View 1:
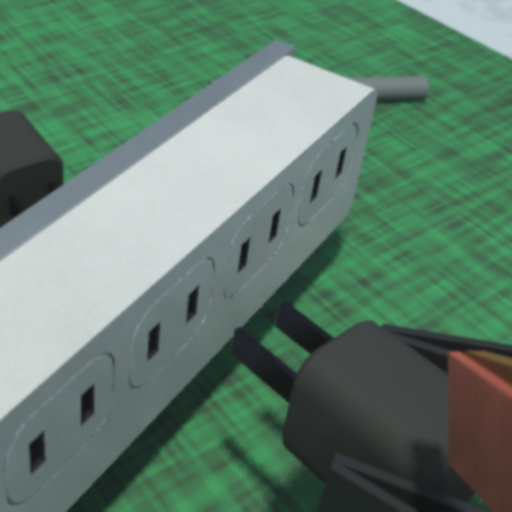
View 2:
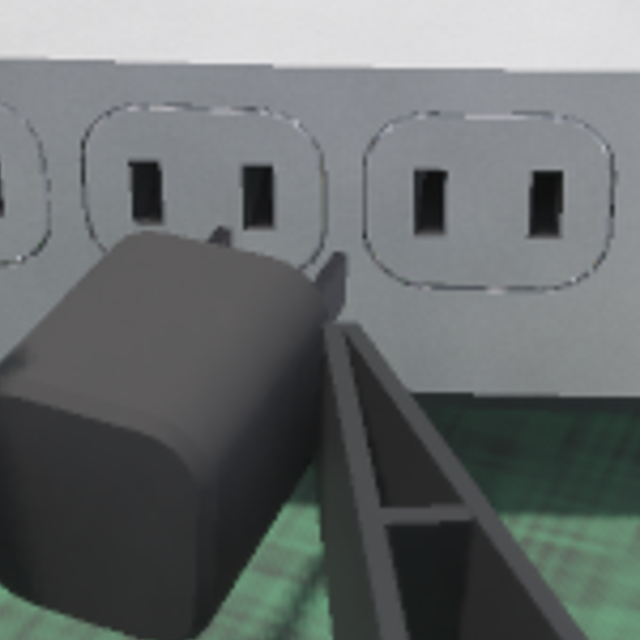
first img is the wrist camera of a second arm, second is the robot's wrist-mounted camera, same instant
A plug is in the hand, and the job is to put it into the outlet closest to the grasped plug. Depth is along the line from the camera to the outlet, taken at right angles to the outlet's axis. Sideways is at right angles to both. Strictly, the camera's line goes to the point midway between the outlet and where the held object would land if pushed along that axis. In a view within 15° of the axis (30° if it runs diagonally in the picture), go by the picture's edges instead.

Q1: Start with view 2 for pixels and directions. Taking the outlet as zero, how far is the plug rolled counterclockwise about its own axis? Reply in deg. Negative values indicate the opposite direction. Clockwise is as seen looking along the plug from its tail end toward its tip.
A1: -4
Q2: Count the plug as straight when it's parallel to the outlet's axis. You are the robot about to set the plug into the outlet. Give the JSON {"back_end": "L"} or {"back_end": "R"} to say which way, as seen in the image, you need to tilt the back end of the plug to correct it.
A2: {"back_end": "R"}
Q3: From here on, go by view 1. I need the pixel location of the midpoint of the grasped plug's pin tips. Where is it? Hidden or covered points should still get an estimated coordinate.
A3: (256, 325)
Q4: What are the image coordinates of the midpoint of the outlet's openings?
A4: (173, 322)
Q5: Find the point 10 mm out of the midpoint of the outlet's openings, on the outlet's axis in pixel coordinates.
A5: (215, 348)
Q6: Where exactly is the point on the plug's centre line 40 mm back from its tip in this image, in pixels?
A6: (427, 463)
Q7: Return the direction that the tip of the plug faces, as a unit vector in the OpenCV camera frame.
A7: [-0.63, -0.45, 0.63]
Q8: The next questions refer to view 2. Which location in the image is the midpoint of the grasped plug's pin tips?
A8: (282, 264)
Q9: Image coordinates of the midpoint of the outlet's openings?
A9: (202, 195)
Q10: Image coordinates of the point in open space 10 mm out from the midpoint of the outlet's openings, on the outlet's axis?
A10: (185, 240)
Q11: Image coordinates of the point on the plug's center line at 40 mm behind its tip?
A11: (113, 483)
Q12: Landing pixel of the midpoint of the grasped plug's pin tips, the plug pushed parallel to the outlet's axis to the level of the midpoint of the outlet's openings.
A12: (298, 206)
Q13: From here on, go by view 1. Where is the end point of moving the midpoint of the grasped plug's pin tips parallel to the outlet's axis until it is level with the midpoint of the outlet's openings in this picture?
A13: (204, 295)
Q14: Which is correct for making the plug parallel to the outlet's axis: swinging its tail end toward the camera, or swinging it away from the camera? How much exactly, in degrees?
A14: away, 9°
